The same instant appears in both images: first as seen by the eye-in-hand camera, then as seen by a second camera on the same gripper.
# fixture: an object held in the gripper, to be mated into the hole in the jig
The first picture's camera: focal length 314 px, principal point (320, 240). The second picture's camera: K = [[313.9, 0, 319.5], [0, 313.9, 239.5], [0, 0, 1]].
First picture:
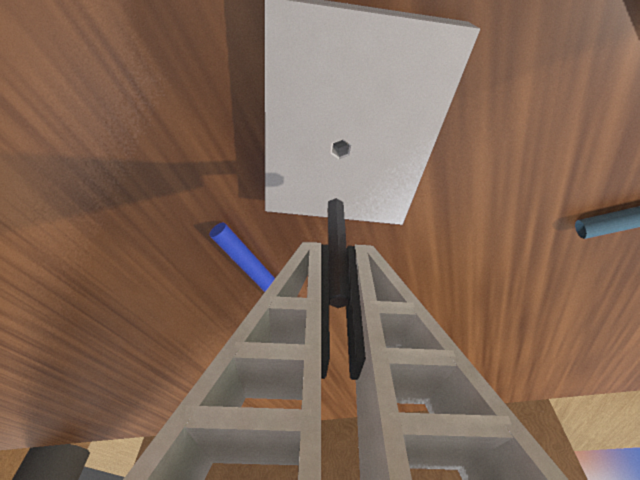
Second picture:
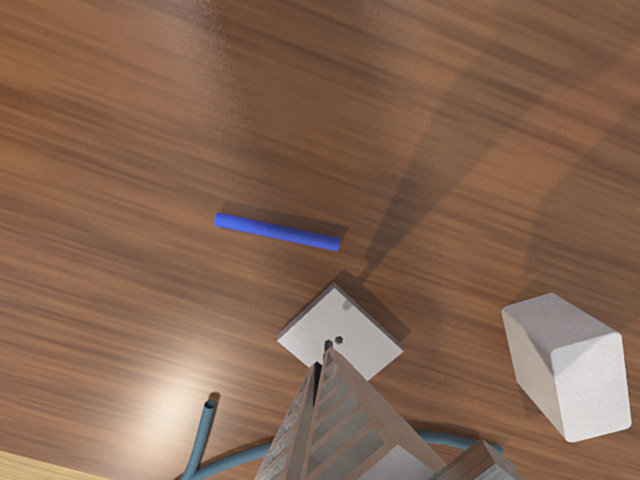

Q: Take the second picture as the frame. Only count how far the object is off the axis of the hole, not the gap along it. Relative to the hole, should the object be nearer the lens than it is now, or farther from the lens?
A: Farther
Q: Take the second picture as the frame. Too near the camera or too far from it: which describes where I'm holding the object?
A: Too near the camera.
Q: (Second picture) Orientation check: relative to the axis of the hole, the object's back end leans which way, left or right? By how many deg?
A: 0 degrees
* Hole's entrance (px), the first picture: (340, 149)
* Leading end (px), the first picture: (335, 204)
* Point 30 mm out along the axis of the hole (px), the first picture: (346, 223)
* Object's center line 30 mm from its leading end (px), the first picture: (339, 302)
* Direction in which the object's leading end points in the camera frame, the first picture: [0.01, -0.69, 0.72]
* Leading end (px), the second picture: (328, 343)
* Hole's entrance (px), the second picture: (339, 340)
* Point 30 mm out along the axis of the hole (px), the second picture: (342, 378)
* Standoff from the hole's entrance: 12.5 mm
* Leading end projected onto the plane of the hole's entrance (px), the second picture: (328, 329)
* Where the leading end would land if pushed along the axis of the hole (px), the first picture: (334, 177)
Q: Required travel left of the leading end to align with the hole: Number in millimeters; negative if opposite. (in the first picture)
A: -2.2
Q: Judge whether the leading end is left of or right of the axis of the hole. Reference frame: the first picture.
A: Left
